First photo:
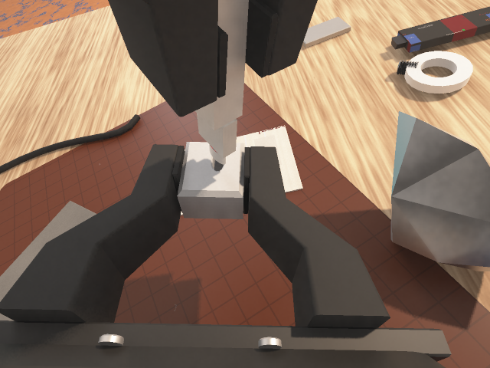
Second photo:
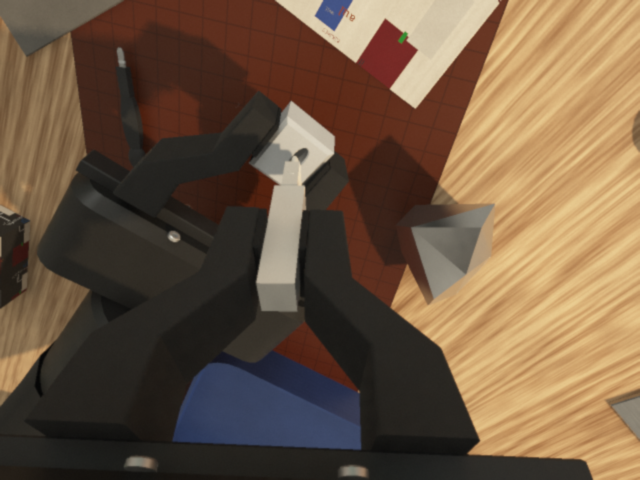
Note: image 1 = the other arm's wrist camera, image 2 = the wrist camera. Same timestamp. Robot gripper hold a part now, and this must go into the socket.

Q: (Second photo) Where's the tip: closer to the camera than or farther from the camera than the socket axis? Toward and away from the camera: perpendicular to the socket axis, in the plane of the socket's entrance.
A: farther
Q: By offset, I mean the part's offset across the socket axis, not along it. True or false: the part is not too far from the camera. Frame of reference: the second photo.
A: False
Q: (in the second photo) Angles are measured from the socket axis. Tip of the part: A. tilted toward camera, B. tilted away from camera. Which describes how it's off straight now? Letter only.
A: A
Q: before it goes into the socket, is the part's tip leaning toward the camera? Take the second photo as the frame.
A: yes
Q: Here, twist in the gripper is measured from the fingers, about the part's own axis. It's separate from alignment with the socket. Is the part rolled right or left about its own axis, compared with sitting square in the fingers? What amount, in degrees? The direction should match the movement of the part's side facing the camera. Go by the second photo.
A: left, 2°
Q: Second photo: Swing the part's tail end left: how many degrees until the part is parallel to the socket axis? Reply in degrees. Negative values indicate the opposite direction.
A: 1
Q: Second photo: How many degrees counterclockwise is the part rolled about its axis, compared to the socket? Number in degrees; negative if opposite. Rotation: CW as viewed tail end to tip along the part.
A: 41
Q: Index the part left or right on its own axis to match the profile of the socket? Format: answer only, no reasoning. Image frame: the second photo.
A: right
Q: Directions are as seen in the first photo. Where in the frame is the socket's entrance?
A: (218, 159)
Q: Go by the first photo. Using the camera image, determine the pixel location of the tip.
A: (217, 156)
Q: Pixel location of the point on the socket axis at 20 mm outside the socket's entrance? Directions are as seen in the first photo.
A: (214, 115)
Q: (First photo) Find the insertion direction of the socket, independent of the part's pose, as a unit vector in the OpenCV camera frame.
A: [-0.02, 0.58, 0.82]
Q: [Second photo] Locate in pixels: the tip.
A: (295, 165)
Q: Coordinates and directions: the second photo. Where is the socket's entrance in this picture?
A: (298, 158)
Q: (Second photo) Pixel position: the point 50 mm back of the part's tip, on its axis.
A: (281, 267)
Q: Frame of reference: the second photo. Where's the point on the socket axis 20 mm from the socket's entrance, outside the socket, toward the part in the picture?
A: (293, 187)
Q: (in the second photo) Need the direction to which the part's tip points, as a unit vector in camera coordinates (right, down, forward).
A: [0.03, -0.68, 0.73]
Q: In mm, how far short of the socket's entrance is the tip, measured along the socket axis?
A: 3 mm
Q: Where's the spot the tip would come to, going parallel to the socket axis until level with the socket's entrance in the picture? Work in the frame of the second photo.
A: (296, 161)
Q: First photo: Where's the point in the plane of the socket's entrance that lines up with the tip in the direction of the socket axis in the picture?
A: (218, 162)
